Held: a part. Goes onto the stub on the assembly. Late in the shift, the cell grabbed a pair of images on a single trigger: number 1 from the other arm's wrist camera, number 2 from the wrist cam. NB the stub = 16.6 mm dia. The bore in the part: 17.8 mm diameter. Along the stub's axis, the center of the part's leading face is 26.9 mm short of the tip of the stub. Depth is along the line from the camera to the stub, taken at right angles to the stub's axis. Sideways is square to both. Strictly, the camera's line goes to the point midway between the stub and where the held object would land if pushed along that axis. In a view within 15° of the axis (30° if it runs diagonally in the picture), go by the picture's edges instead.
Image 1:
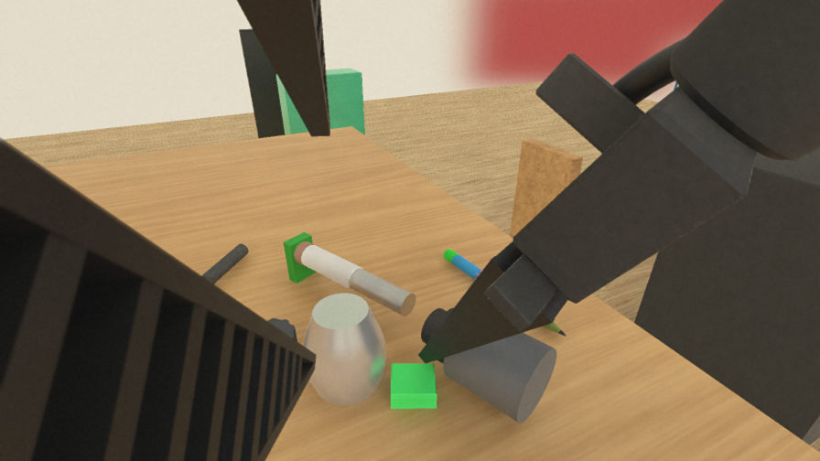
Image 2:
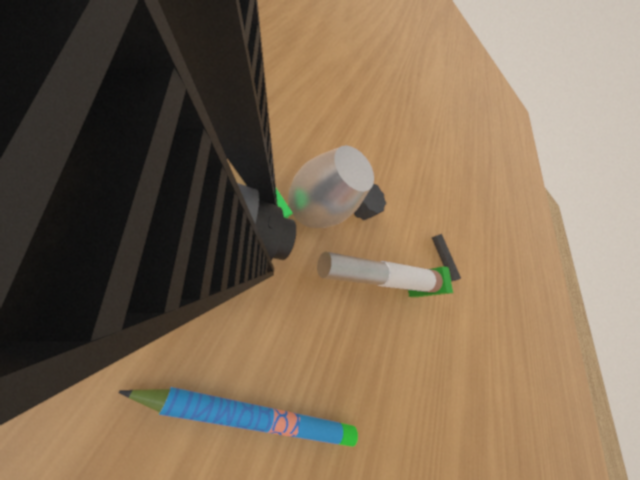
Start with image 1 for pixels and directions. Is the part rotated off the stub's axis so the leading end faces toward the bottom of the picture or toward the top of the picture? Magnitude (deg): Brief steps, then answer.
Leading end at (432, 325)
50 mm back along its center line: (504, 366)
If it were straight, that would be at (507, 363)
The difference has a component of 3.9 px toward the bottom of the picture
At about 1.85 px/mm, that's 3.9 / 1.85 = 2.1 mm
Its back end leans asin(2.1 / 50) = 2° that way, so its leading end points toward the top of the picture
Answer: Up, 2°
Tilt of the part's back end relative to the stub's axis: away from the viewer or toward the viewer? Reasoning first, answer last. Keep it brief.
If it were straight, the part would be seen about 65° from end-on
It's seen about 63° from end-on
Its back end leans 65 - 63 = 2° toward the viewer, so its leading end points away from the viewer
Answer: Toward
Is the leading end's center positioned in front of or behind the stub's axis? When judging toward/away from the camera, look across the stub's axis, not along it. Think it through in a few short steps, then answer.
Image 1: leading end at (432, 325), stub at (408, 304)
Image 2: leading end at (287, 239), stub at (324, 264)
Let g be the gap along the axis, d the offset away from image 1's camera, and s the offset downward in image 1
s ≈ 4.6 mm
In image 1 it looks 18.9 mm out along the axis: 0.88 g + 0.48 d = 18.9
In image 2 it looks -10.6 mm across the axis (down is positive): 0.87 d - 0.49 s = -10.6
Solving: g = 26.7 mm, d = -9.6 mm
Answer: In front
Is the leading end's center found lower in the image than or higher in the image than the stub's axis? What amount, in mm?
Lower, 4.6 mm
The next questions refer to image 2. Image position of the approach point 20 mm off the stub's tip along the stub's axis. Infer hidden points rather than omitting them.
(294, 260)
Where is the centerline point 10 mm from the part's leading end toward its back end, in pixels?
(270, 235)
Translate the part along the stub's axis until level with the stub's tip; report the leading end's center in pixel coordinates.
(327, 247)
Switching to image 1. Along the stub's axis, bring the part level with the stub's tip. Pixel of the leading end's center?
(399, 307)
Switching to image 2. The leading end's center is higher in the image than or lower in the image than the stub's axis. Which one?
Higher
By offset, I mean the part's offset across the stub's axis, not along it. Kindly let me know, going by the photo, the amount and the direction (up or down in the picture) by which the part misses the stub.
Up, 10.7 mm
